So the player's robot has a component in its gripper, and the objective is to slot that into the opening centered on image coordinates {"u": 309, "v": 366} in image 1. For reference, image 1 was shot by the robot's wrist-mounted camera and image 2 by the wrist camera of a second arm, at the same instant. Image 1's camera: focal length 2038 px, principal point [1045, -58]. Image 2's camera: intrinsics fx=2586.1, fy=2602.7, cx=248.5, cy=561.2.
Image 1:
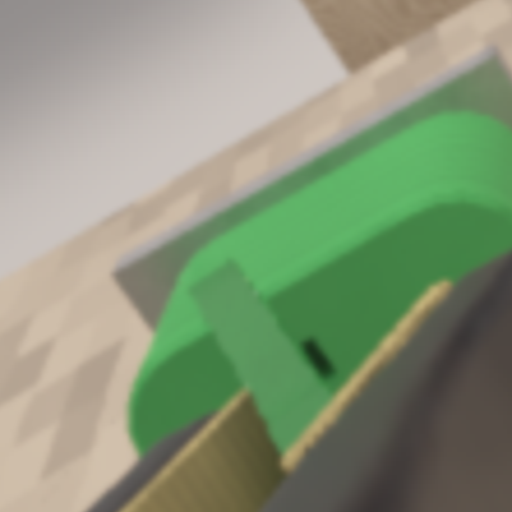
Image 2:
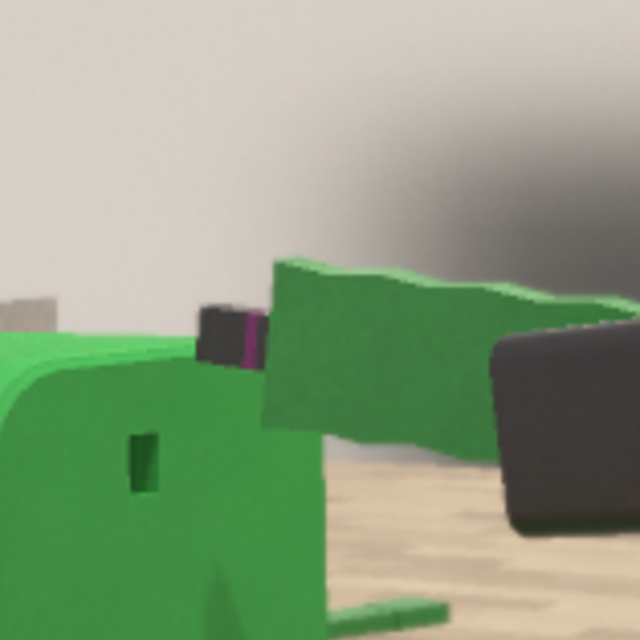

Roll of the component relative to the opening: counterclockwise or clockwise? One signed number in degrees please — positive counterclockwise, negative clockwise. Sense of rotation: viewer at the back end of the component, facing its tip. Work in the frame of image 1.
+1
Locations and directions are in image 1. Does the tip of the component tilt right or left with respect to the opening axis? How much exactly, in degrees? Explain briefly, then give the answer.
Tip at [236, 306]
20 mm back along its center line: [286, 382]
If it were straight, that would be at [204, 396]
The difference has a component of 75.0 px right
At about 14.04 px/mm, that's 75.0 / 14.04 = 5.3 mm
Its back end leans asin(5.3 / 20) = 15° that way, so its tip points left
Answer: 15 degrees left
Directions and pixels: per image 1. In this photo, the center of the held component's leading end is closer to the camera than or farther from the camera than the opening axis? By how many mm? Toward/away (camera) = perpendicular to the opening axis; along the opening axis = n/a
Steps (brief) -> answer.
Image 1: tip at [236, 306], opening at [309, 366]
Image 2: tip at [204, 331], opening at [144, 464]
Let g be the gap along the axis, d the offset away from image 1's camera, and s the offset to the right in image 1
s ≈ -7.1 mm
In image 1 it looks -3.9 mm out along the axis: 0.36 g + 0.93 d + 0.05 s = -3.9
In image 2 it looks 3.6 mm out along the axis: 0.76 g - 0.39 d + 0.51 s = 3.6
Solving: g = 6.3 mm, d = -6.2 mm
Answer: 6.2 mm closer
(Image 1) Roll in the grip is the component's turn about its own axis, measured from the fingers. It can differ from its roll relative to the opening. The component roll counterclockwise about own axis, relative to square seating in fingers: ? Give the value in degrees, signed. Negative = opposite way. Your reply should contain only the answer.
-4
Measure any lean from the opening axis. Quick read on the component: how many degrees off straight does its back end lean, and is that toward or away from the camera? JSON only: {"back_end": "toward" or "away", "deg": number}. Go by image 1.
{"back_end": "toward", "deg": 6}
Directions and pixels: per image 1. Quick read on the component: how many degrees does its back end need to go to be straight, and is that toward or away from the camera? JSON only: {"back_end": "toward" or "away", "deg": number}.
{"back_end": "away", "deg": 6}
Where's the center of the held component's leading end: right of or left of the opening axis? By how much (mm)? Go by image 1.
7.1 mm left
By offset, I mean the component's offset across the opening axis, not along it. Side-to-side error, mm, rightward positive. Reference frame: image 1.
-7.1 mm
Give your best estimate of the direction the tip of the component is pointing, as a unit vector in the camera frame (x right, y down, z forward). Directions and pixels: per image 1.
[-0.52, -0.14, 0.84]
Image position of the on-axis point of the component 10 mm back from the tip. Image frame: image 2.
[340, 351]
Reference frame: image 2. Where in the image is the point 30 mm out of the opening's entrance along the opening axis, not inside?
[505, 488]
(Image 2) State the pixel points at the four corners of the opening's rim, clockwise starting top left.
[128, 436], [158, 431], [159, 493], [130, 498]
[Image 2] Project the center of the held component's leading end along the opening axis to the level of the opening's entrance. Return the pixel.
[135, 330]
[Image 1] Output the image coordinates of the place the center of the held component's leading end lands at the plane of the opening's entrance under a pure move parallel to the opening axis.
[244, 282]
